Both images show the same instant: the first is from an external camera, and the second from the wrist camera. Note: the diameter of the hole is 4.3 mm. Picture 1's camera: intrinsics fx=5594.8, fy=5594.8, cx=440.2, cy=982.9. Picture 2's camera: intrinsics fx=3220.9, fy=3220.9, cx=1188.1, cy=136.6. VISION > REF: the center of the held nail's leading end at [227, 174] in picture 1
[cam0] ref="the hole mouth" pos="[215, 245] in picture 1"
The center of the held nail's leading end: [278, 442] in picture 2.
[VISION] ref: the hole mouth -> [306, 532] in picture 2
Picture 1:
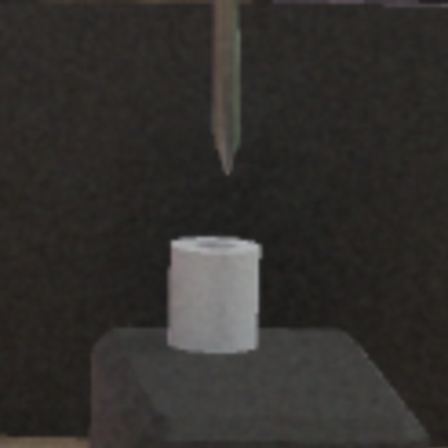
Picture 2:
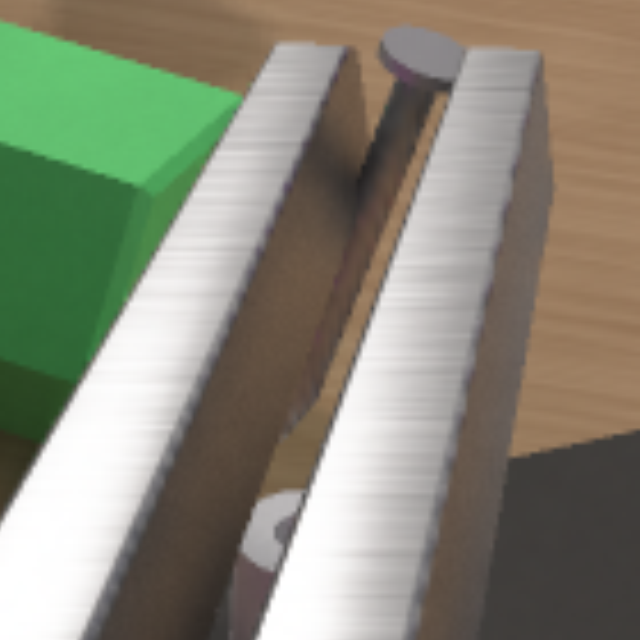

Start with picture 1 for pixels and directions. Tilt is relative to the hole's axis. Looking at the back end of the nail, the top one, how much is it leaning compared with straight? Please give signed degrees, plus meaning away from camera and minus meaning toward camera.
-14°
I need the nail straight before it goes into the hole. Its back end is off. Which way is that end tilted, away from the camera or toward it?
Toward the camera.
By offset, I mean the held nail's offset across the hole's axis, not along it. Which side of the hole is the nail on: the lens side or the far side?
the far side
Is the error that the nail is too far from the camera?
Yes
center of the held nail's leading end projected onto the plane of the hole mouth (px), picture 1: [225, 242]
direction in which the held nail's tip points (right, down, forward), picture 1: [-0.01, 0.85, 0.53]
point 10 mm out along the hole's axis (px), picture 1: [218, 149]
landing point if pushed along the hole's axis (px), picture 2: [273, 527]
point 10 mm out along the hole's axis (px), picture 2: [314, 412]
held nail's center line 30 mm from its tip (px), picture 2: [424, 64]
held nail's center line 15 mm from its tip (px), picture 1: [226, 39]
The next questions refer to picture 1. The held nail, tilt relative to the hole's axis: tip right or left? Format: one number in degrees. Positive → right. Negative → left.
2
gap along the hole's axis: 7.2 mm
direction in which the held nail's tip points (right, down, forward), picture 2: [-0.42, 0.82, 0.39]
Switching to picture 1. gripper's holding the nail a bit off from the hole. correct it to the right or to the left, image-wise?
to the left
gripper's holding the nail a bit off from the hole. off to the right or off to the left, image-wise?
to the right
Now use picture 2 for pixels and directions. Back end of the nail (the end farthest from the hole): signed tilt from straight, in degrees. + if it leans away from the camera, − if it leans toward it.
2°
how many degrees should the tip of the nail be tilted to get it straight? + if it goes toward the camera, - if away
-2°
